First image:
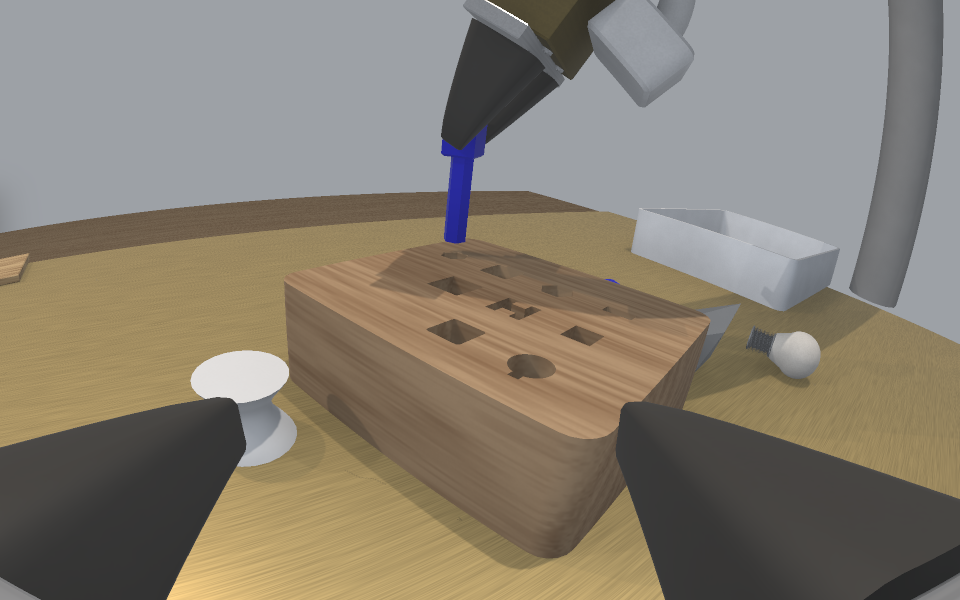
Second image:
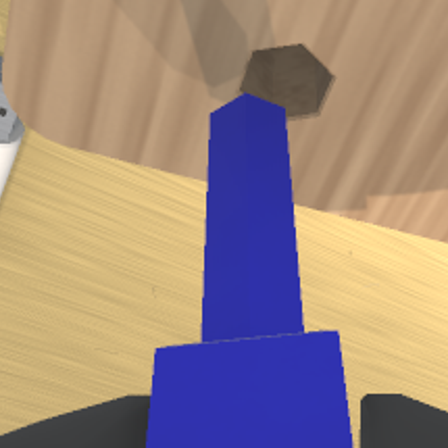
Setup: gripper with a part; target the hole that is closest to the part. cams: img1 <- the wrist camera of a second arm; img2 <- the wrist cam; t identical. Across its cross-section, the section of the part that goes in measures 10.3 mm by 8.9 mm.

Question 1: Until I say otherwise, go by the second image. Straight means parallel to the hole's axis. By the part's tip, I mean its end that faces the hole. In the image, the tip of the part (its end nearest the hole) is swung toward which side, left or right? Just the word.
left
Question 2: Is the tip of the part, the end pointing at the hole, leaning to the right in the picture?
No
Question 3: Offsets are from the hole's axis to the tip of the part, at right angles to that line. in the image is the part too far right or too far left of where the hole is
too far left
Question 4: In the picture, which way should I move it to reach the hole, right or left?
right
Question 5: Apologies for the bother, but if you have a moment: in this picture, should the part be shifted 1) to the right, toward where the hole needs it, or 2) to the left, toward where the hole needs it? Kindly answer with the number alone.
1
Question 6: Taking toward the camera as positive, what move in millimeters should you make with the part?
3 mm
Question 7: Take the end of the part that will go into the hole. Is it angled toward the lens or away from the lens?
Away from the lens
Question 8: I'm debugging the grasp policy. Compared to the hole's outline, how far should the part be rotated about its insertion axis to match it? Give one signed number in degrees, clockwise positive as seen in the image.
22°
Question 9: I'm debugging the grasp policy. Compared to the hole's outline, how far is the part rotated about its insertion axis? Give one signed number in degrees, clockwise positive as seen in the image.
-22°
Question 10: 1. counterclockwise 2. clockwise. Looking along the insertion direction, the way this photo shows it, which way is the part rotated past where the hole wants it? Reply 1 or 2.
1
